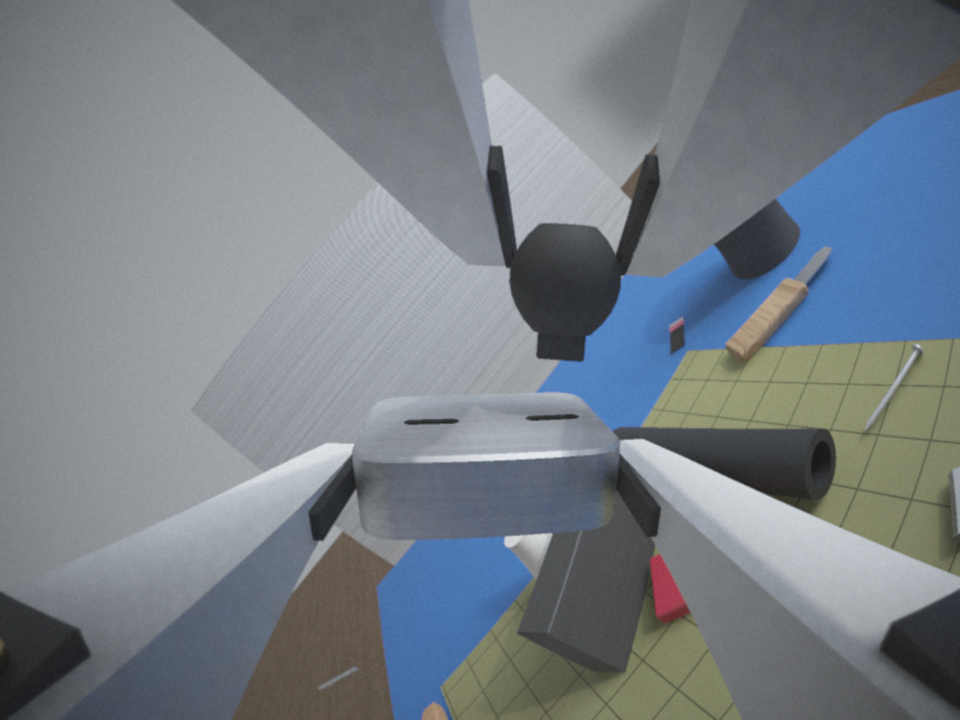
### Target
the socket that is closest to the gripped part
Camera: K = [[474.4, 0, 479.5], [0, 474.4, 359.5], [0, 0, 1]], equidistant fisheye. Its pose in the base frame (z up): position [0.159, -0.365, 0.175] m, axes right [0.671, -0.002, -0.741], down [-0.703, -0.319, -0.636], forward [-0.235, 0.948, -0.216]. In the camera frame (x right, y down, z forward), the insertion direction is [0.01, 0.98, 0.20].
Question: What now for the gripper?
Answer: Swing the gripped part's tail end 3 deg left, pivoting on its leading end. Turn it 13 deg counterclockwise, as seen from its tail end. Shift the gripped part 1.2 mm left and 1.8 mm towards the camera. Then push it straight in.
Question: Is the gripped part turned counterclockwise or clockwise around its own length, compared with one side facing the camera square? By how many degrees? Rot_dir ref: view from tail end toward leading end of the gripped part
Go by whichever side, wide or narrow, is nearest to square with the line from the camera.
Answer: Counterclockwise, 1 deg
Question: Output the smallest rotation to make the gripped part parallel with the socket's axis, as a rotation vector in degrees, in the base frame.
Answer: [1, -3, 0]
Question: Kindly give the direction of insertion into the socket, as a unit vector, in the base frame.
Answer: [-0.73, -0.12, -0.68]
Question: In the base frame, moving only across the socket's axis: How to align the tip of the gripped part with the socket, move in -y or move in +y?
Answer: -y
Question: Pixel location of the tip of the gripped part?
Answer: (559, 359)
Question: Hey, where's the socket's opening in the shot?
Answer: (552, 417)
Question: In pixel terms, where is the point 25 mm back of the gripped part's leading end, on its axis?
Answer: (567, 235)
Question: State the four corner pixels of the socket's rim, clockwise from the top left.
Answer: (527, 416), (574, 414), (577, 418), (529, 420)
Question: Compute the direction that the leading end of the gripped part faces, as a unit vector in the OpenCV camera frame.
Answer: [-0.04, 0.98, 0.20]
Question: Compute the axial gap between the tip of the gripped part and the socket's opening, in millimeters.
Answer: 11.8 mm
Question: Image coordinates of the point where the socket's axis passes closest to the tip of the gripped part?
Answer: (554, 361)
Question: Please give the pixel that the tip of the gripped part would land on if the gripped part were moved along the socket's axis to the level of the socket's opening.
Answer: (558, 414)
